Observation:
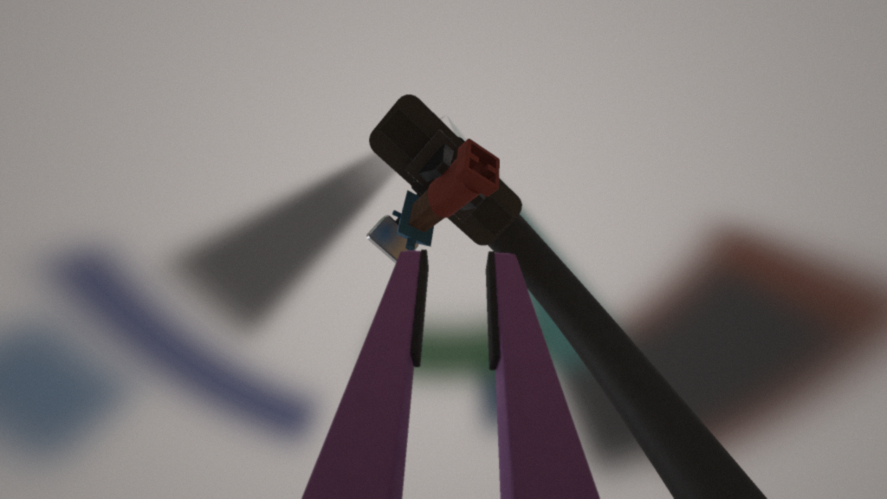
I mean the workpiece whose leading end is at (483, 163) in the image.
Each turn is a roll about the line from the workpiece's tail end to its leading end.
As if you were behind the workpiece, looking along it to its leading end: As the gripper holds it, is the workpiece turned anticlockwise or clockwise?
clockwise

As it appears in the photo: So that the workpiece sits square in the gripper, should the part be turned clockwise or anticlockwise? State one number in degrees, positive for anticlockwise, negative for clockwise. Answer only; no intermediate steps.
-19.0

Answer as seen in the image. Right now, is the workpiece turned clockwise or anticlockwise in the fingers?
anticlockwise

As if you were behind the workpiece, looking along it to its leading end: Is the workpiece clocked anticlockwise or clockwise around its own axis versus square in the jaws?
clockwise
